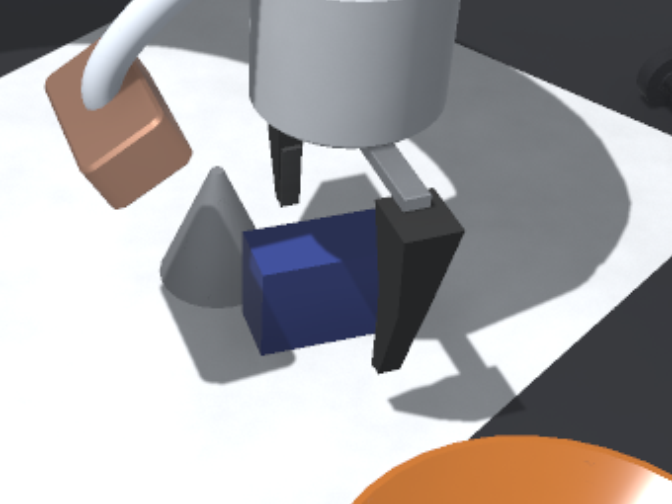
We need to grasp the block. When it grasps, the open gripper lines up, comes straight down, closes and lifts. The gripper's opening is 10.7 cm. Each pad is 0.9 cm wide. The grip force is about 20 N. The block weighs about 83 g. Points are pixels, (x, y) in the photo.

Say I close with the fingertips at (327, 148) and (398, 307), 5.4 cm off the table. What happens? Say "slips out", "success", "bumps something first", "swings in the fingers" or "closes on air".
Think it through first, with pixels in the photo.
Way in: clear.
Between the pads: nothing. They close 0.9 cm short of it.
Answer: closes on air
